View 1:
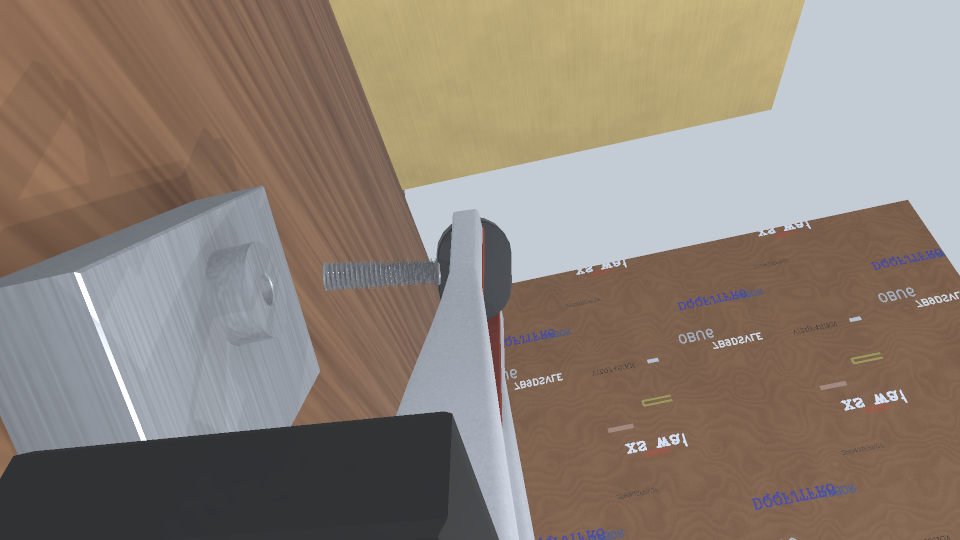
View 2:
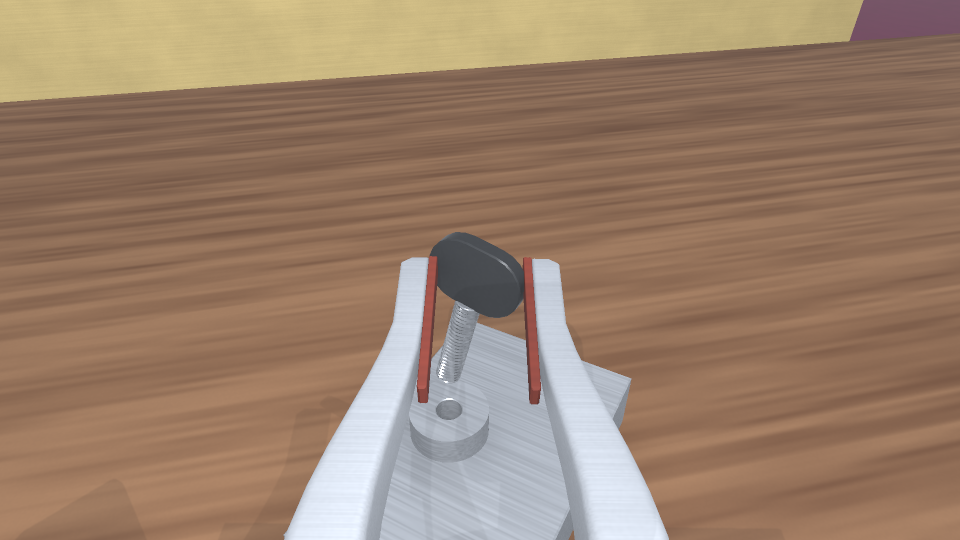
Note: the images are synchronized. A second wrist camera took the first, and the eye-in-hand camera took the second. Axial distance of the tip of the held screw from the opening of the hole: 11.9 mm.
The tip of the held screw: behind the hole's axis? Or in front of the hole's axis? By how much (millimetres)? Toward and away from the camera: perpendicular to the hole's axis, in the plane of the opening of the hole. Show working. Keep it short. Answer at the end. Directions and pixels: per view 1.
View 1: leading end at (324, 276), hole at (267, 289)
View 2: leading end at (448, 374), hole at (448, 409)
Let g be the gap along the axis, d the offset away from view 1's camera, and s the offset downward in view 1
s ≈ -0.1 mm
In view 1 it looks 11.2 mm out along the axis: 0.94 g + 0.35 d = 11.2
In view 2 it looks 0.0 mm across the axis (right is positive): 0.7 d + 0.71 s = 0.0
Solving: g = 11.9 mm, d = 0.1 mm
Answer: 0.1 mm behind
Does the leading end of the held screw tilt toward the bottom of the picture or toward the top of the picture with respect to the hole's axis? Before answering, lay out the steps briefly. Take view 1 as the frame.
Leading end at (324, 276)
30 mm back along its center line: (472, 270)
If it were straight, that would be at (469, 245)
The difference has a component of 25.0 px toward the bottom of the picture
At about 4.92 px/mm, that's 25.0 / 4.92 = 5.1 mm
Its back end leans asin(5.1 / 30) = 10° that way, so its leading end points toward the top of the picture
Answer: Up
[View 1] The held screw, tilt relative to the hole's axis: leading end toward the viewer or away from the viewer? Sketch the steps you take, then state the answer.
If it were straight, the held screw would be seen about 74° from end-on
It's seen about 83° from end-on
Its back end leans 83 - 74 = 9° away from the viewer, so its leading end points toward the viewer
Answer: Toward
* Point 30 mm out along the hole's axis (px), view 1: (411, 258)
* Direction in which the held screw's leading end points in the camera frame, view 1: [-0.99, 0.04, -0.11]
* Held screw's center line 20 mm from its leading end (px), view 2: (466, 312)
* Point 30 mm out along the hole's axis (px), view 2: (446, 317)
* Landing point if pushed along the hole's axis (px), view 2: (449, 408)
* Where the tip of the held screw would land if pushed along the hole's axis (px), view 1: (267, 288)
